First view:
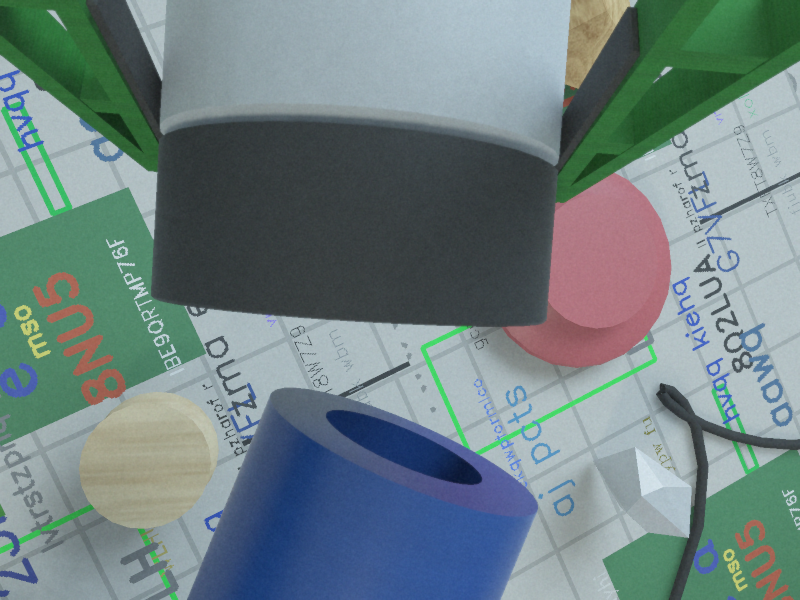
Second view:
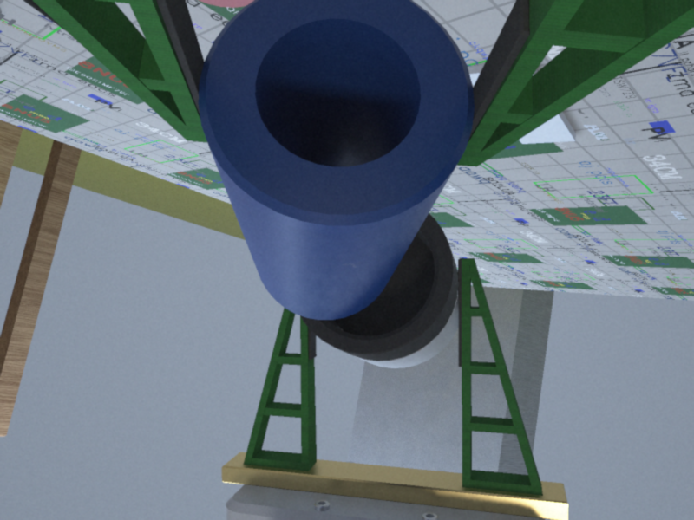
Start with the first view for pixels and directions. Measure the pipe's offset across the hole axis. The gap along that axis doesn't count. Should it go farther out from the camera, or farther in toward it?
Farther in toward the camera, 1.2 mm.

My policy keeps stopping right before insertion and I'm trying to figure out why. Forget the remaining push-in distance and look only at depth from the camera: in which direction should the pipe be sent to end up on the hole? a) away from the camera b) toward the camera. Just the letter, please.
b

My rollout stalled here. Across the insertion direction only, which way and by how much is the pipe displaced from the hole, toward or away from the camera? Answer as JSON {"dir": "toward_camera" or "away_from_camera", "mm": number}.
{"dir": "away_from_camera", "mm": 1.2}

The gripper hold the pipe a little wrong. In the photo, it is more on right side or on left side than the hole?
Right side

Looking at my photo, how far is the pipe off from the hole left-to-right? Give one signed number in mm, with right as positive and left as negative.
+7.9 mm

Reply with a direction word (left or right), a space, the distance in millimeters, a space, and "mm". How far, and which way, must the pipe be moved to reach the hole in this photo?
left 7.9 mm

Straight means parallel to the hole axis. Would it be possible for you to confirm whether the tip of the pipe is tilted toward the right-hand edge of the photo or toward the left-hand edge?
It is tilted toward the right-hand edge.

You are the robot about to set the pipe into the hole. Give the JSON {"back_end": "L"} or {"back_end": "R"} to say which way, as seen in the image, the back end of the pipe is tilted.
{"back_end": "L"}
